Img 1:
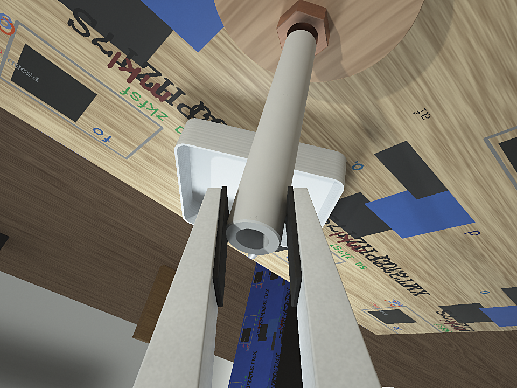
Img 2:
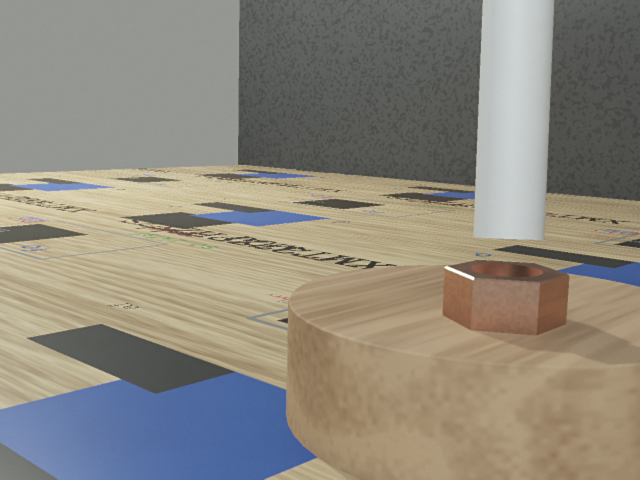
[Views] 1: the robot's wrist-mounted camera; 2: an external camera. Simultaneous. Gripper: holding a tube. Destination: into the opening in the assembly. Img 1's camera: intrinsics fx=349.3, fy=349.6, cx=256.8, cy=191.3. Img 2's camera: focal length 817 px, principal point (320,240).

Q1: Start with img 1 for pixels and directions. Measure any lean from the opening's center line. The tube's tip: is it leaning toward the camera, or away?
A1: away
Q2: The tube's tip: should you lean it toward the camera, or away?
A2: toward
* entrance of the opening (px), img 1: (302,37)
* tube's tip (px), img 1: (300,45)
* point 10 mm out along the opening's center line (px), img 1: (299,47)
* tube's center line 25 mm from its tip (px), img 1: (295,67)
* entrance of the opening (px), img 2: (506,270)
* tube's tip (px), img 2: (508,238)
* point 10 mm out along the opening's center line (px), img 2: (508,231)
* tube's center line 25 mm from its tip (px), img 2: (512,141)
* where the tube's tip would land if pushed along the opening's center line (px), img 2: (506,270)
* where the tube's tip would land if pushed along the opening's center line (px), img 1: (302,37)
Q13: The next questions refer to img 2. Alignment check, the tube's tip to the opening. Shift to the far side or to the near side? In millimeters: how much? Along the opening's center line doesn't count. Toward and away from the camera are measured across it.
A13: 0.0 mm
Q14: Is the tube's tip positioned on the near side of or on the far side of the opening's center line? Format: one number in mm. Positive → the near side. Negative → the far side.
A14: 0.0
